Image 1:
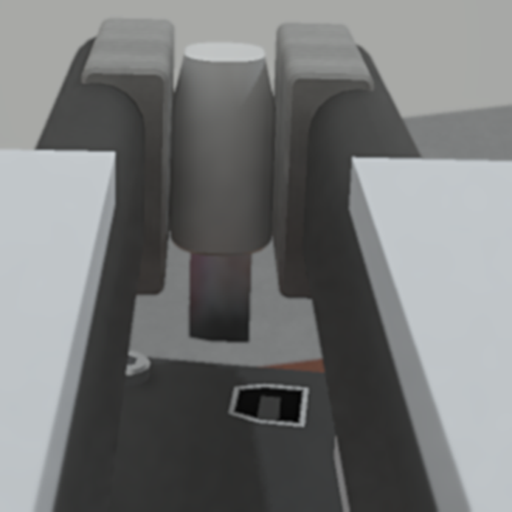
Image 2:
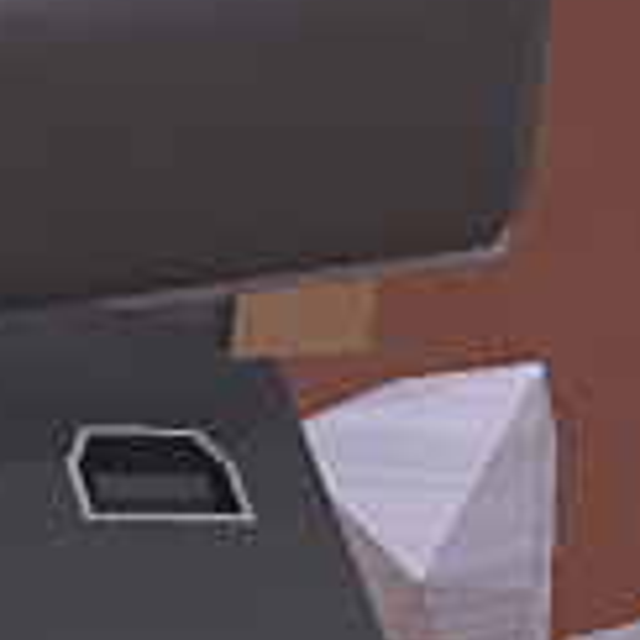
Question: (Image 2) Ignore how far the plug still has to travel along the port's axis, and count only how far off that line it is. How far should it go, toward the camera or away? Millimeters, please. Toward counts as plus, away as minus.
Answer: +8.9 mm
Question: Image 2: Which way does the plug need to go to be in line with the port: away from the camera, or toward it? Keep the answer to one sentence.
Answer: It needs to go toward the camera.
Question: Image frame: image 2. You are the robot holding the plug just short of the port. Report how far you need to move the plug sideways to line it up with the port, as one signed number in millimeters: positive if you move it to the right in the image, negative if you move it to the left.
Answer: -4.9 mm
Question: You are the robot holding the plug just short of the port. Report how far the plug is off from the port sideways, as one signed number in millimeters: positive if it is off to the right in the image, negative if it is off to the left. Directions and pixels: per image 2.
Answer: +4.9 mm
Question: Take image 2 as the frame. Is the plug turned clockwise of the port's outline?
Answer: No.
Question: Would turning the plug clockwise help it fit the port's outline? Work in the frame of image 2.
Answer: Yes.
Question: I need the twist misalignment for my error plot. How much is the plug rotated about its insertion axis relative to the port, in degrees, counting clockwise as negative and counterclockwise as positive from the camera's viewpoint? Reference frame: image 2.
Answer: 8°
